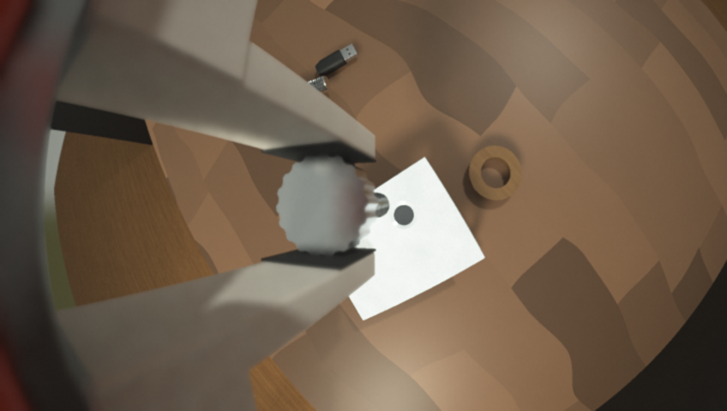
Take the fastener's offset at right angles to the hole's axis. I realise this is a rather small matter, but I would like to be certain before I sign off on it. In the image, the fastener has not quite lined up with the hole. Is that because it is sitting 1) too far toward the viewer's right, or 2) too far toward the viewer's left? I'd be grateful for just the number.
2

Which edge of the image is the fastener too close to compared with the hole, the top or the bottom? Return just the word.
top

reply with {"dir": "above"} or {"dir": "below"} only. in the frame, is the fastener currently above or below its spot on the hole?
{"dir": "above"}
